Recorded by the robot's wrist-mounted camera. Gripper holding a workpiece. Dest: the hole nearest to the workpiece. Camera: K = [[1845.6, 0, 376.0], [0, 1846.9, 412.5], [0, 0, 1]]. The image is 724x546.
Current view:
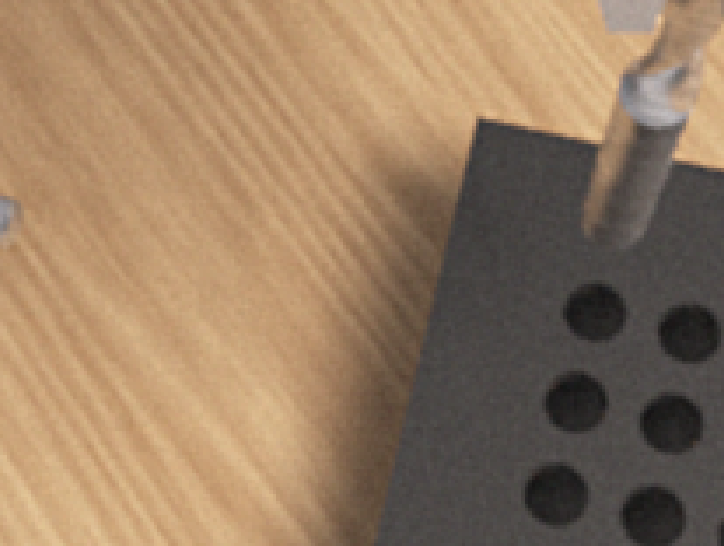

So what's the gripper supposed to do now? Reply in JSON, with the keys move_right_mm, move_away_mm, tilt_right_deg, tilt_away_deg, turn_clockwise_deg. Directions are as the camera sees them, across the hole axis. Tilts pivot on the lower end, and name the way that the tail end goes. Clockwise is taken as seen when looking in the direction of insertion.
{"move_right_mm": 1.2, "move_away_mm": 1.6, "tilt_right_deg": 0, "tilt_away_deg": 1, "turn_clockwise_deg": 0}

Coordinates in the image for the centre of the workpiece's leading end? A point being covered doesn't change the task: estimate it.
(612, 220)

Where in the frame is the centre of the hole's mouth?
(594, 311)

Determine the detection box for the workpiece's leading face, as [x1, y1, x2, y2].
[586, 195, 639, 245]

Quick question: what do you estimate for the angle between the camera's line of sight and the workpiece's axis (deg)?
22.0 deg

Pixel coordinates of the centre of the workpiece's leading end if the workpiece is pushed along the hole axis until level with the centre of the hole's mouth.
(578, 321)
